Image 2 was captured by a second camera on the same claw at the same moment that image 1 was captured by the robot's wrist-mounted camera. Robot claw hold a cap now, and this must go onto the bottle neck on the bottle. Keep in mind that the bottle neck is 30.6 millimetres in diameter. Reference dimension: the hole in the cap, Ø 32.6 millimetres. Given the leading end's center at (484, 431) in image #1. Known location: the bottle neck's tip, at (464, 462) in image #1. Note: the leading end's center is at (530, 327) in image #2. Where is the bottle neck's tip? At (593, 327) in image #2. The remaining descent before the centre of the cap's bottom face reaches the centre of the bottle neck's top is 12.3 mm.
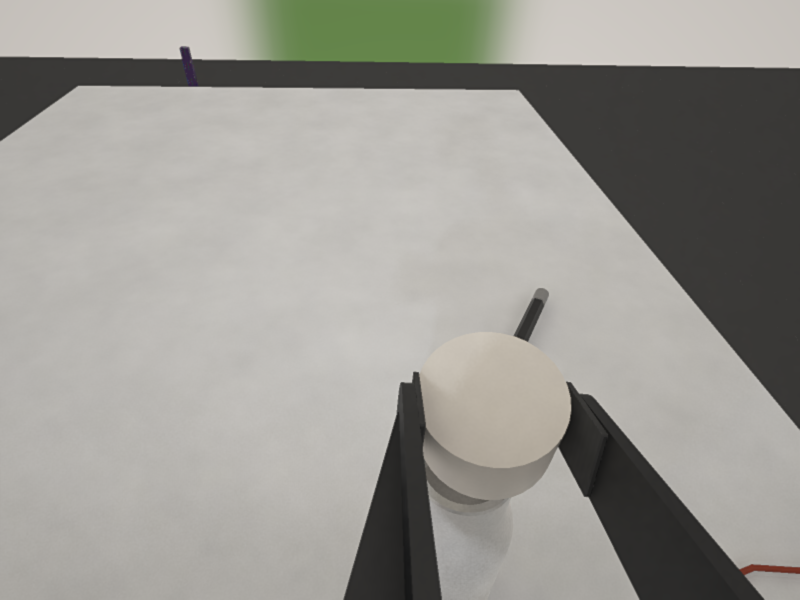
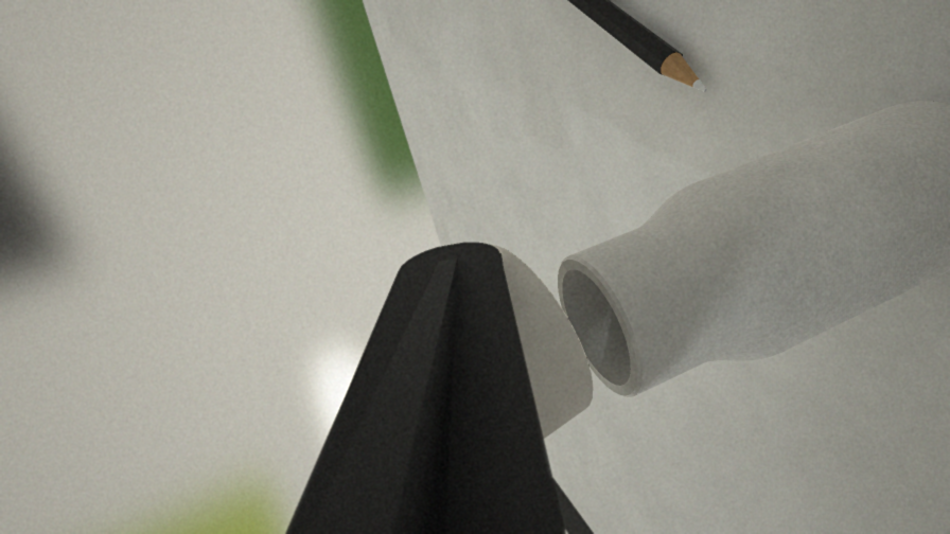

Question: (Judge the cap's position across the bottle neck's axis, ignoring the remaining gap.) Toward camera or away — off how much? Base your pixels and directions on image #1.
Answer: 3.6 mm away from the camera.
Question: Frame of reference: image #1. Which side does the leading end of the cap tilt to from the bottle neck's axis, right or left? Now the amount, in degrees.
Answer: right, 1.5°
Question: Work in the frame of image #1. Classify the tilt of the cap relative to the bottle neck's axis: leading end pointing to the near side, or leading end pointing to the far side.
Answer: far side
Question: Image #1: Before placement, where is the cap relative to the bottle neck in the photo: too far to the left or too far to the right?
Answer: It's too far to the right.
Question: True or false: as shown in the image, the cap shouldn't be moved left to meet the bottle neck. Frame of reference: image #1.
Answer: False
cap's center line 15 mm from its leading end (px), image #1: (489, 405)
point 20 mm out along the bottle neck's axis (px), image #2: (504, 366)
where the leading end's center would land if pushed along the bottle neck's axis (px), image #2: (584, 304)
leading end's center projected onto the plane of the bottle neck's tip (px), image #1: (478, 455)
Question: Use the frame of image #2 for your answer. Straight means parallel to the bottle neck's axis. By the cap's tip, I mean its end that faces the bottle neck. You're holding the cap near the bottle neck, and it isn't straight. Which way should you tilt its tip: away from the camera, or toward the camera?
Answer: toward
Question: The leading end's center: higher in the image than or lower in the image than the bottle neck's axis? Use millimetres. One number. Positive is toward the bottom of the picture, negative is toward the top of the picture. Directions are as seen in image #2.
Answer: -4.9
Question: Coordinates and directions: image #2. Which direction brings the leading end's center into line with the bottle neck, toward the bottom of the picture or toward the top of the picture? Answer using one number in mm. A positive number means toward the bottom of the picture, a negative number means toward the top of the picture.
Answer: 4.9
